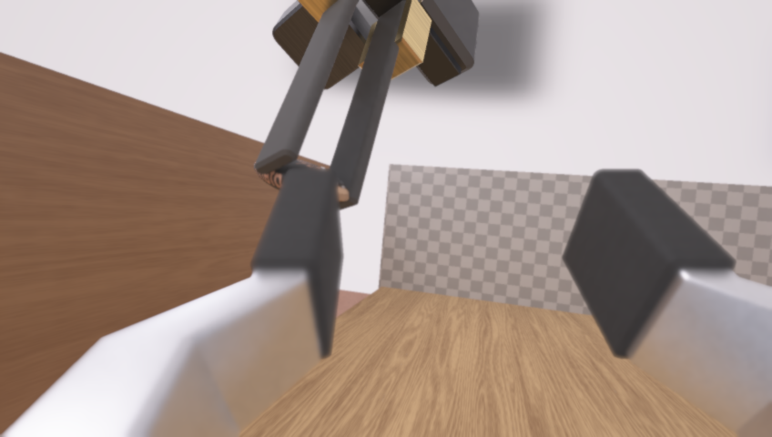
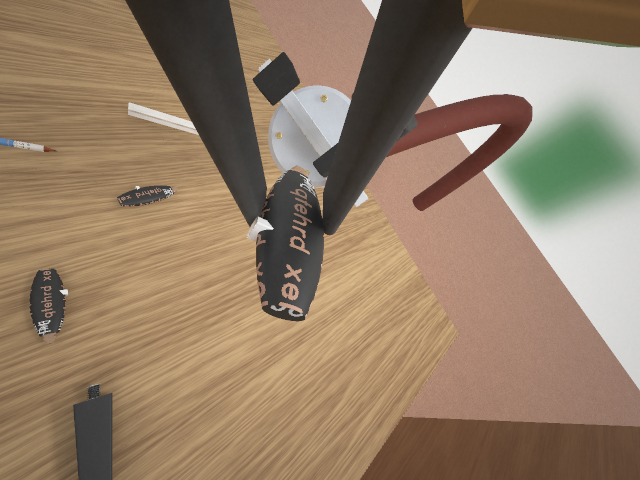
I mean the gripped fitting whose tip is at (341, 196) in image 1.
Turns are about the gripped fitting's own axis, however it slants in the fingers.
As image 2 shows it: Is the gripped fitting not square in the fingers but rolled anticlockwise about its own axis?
no
